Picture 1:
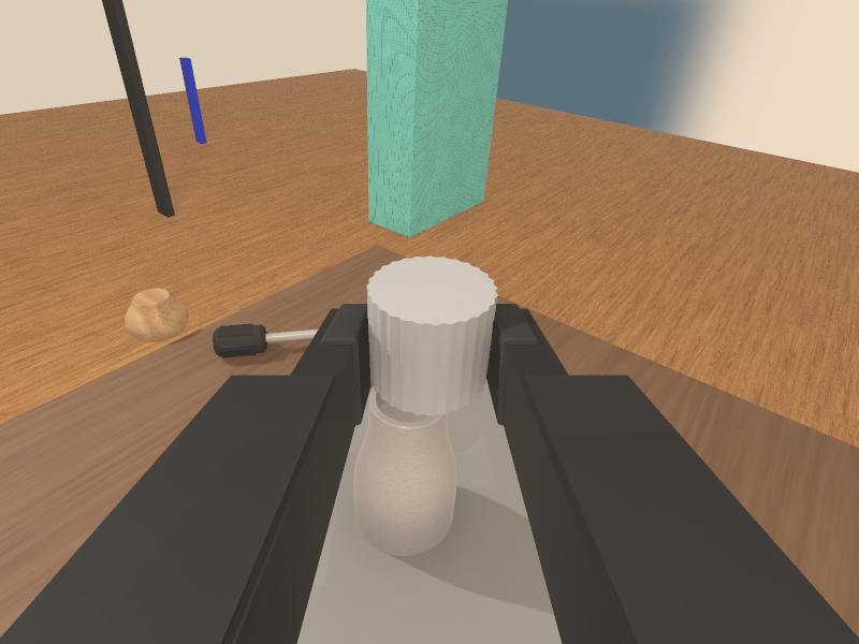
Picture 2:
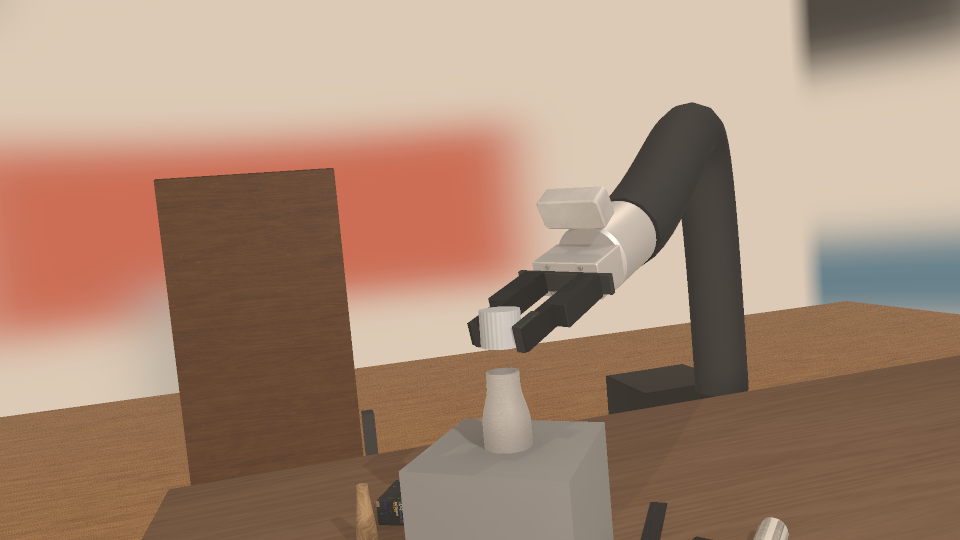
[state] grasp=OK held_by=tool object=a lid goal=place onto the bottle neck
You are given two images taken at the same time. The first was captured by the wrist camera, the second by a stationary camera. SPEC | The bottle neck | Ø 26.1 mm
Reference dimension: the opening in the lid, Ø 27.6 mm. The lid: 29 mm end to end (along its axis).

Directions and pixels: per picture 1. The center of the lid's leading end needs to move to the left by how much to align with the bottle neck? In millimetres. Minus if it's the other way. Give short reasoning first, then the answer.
Bottom at (428, 373), bottle neck at (409, 397)
Gap along the axis ≈ 18.0 mm
Pushed straight on, it lands at (424, 418)
Its miss has a component of 16.9 px to the right
Scale that way ≈ 3.19 px/mm
Offset = 16.9 / 3.19 = 5.3 mm
=> 5.3
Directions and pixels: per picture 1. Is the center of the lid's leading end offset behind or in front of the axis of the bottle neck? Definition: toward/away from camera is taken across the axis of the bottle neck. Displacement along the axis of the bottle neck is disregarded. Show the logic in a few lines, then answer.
Picture 1: bottom at (428, 373), bottle neck at (409, 397)
Picture 2: bottom at (501, 345), bottle neck at (502, 371)
Let g be the gap along the axis, d the offset away from picture 1's camera, and s the offset to the right in picture 1
s ≈ 5.3 mm
In picture 1 it looks 6.9 mm out along the axis: 0.73 g + 0.69 d - 0.02 s = 6.9
In picture 2 it looks 19.9 mm out along the axis: 0.97 g - 0.17 d + 0.14 s = 19.9
Solving: g = 18.2 mm, d = -9.1 mm
=> In front
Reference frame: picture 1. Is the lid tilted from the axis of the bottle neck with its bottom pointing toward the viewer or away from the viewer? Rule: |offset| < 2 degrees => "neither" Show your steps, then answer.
If it were straight, the lid would be seen about 49° from end-on
It's seen about 49° from end-on
Its rear end leans 49 - 49 = 0°
=> neither
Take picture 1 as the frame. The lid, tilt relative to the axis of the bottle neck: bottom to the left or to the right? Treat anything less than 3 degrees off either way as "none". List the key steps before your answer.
Bottom at (428, 373)
20 mm back along its center line: (430, 316)
If it were straight, that would be at (432, 316)
The difference has a component of 1.2 px to the left
At about 3.79 px/mm, that's 1.2 / 3.79 = 0.3 mm
Its rear end leans asin(0.3 / 20) = 1° that way, so its bottom points to the right
=> none
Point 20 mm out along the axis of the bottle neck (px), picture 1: (411, 348)
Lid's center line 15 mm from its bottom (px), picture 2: (500, 327)
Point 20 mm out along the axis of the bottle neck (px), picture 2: (500, 345)
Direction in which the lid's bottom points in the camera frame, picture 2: [0.07, 0.99, 0.07]
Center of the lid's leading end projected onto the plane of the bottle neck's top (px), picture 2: (503, 368)
